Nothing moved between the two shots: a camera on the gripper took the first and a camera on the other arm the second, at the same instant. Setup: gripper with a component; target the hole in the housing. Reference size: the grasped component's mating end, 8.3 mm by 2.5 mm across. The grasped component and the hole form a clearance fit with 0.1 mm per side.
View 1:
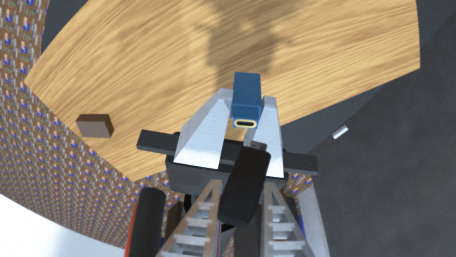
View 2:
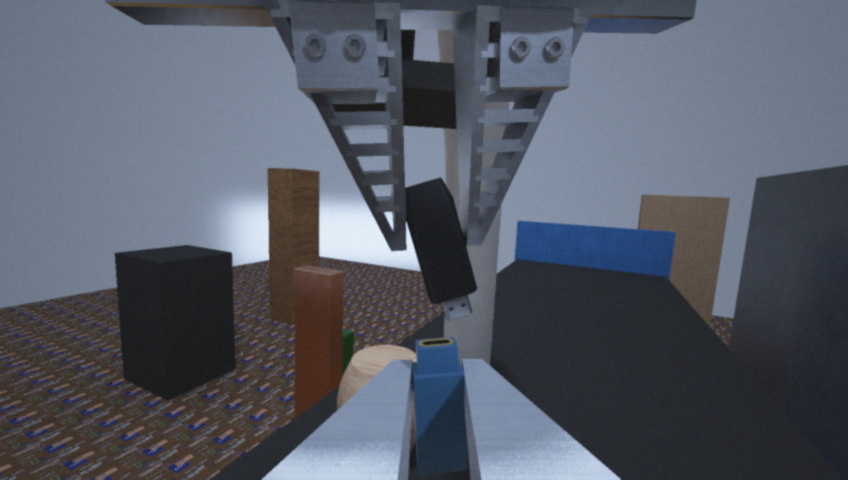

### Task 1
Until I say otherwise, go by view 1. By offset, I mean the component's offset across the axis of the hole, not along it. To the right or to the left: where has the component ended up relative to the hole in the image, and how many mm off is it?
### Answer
To the right, 6 mm
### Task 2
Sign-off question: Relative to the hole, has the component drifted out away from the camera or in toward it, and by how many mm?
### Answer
Out away from the camera, 4 mm
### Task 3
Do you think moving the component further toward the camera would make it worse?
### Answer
No
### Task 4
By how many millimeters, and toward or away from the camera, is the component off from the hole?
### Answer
4 mm away from the camera.
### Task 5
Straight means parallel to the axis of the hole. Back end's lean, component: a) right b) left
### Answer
b
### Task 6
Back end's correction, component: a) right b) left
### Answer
a
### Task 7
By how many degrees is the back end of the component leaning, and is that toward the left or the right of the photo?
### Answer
14°, toward the left.
